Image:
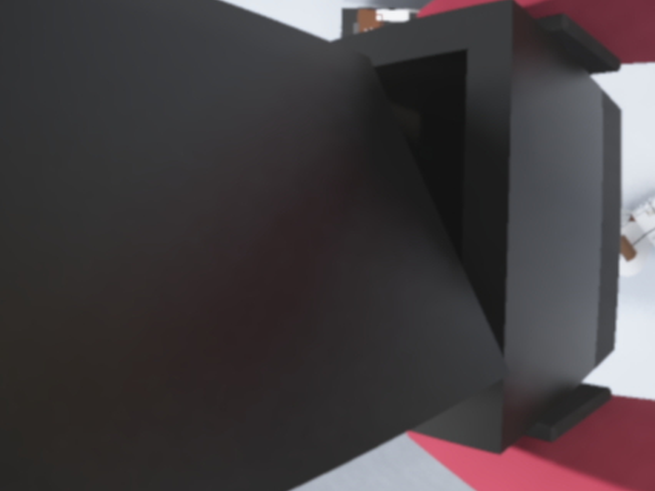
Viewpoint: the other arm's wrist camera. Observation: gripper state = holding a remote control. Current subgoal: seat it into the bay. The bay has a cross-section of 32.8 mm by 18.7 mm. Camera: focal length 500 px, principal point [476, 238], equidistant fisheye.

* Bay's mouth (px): [381, 223]
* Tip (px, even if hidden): [368, 245]
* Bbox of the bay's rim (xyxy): [317, 48, 467, 402]
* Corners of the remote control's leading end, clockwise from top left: [278, 160], [372, 74], [500, 362], [373, 414]
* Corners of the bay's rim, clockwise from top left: [324, 77], [467, 48], [458, 402], [317, 366]
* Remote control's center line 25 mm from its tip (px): [113, 254]
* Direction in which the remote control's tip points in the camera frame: [0.48, -0.01, 0.88]
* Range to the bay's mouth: 5.0 cm
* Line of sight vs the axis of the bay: 39.4 degrees
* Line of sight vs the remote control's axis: 40.9 degrees
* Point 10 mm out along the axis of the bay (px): [306, 221]
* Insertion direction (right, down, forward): [0.48, -0.01, 0.88]
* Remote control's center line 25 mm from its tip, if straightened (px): [113, 254]
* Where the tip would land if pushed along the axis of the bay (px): [382, 245]
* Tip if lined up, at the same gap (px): [367, 223]
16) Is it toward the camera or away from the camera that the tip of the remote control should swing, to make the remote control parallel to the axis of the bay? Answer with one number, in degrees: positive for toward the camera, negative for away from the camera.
0.0
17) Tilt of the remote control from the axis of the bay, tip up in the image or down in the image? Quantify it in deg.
0.0 degrees
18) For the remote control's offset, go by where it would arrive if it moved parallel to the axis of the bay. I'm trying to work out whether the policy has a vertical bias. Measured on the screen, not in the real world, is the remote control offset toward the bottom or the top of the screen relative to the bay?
Bottom
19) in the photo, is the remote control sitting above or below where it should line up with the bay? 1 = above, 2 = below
2
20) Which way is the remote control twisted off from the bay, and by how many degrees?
Counterclockwise, 29.5°
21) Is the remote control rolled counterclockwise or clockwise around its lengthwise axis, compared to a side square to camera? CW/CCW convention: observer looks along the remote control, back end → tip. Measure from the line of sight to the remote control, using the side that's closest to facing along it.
Counterclockwise
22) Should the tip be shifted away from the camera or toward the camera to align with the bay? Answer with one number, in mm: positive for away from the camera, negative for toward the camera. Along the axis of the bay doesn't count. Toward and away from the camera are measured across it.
+0.2
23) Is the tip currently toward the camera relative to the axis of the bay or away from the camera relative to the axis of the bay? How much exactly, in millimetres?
Toward, 0.2 mm
